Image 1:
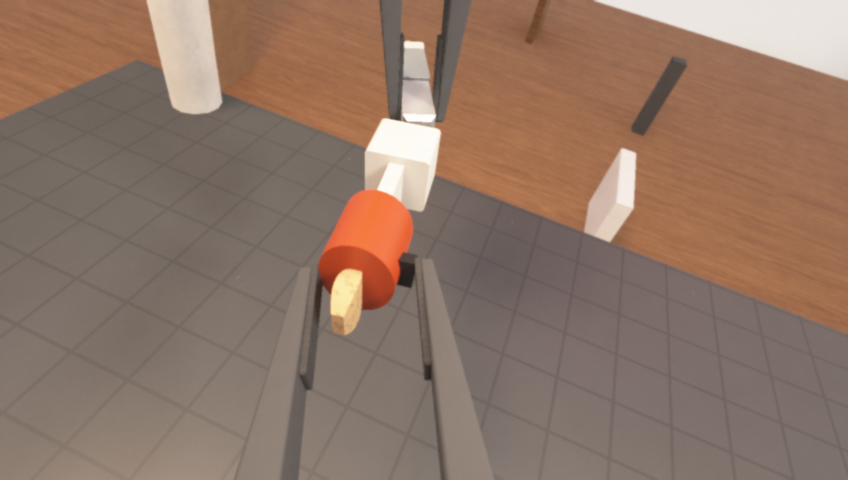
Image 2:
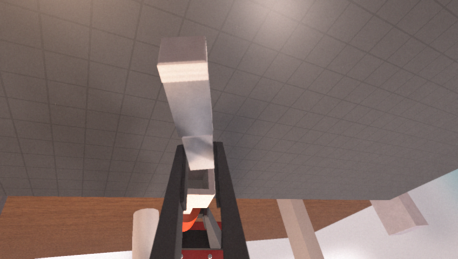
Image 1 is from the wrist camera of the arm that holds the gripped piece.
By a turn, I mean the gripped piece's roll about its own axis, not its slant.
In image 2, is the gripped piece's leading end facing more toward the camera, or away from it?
Toward
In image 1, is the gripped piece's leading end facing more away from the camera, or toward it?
Away
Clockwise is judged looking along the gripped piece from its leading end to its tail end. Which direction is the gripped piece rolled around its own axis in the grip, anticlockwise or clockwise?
Anticlockwise
